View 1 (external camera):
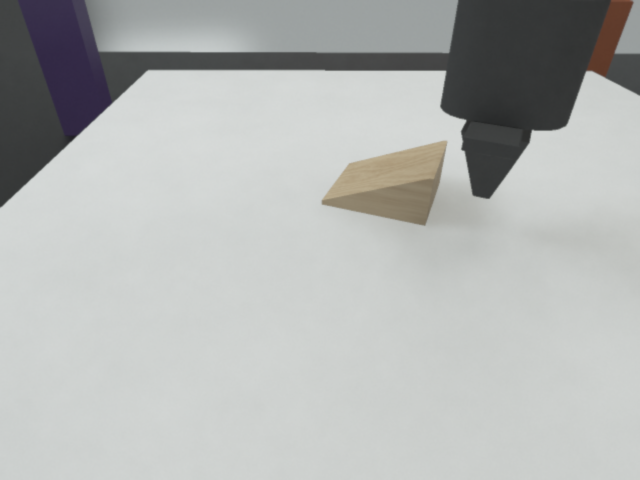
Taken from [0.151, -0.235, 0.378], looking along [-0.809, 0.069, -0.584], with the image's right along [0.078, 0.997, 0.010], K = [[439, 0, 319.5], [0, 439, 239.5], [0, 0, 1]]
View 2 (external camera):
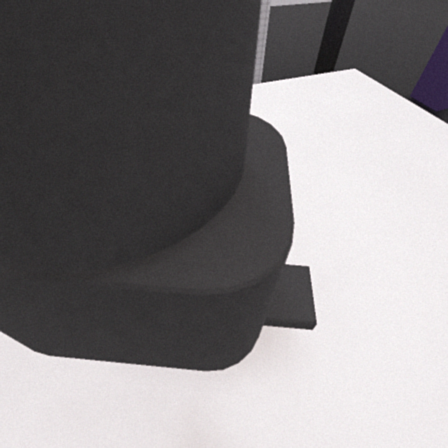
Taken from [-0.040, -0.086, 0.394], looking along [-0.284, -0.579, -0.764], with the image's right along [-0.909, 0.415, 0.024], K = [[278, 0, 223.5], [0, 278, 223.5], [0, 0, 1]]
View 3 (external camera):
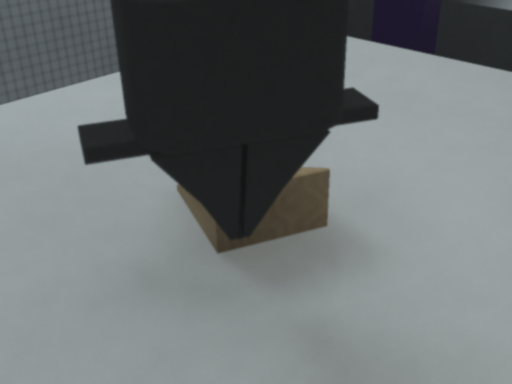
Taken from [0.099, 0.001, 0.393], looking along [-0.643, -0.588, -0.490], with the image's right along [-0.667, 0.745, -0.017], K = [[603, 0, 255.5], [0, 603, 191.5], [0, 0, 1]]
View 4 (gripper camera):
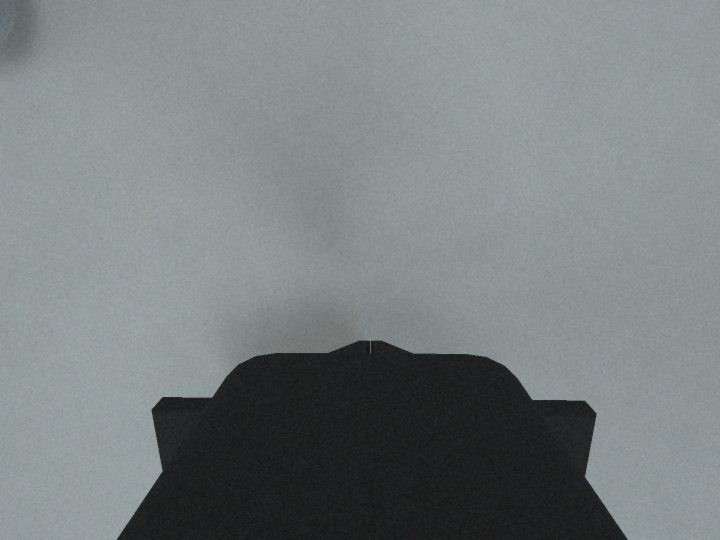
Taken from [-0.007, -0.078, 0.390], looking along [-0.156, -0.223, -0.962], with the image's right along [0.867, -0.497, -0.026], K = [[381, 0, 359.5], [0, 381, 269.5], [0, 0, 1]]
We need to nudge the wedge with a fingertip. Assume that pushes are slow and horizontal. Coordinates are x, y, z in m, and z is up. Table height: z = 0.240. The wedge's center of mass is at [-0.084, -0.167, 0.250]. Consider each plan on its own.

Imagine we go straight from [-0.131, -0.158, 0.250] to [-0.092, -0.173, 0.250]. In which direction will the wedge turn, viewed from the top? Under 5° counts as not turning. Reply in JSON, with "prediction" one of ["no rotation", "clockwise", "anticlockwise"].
{"prediction": "anticlockwise"}

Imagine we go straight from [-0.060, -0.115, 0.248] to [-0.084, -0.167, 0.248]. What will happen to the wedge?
It slides along with almost no turn.

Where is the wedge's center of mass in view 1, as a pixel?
[398, 181]
